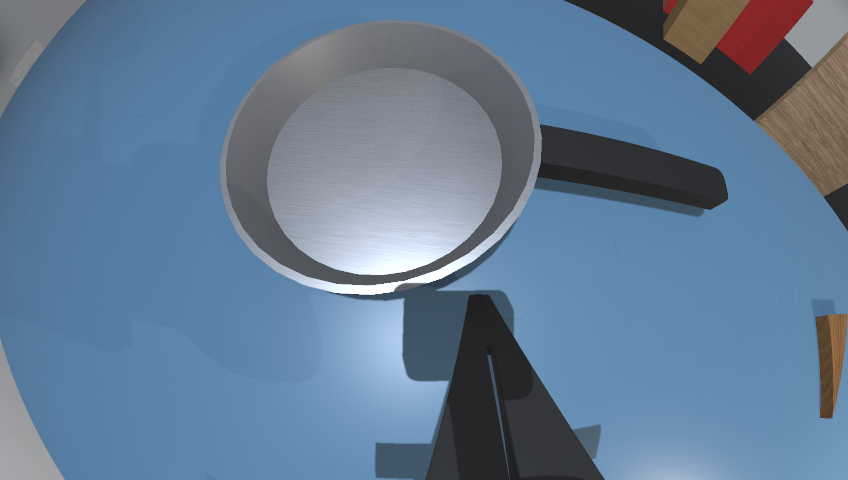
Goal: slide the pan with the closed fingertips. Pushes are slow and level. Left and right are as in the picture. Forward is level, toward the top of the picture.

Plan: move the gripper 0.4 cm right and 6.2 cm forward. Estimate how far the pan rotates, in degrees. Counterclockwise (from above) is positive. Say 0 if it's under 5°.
19
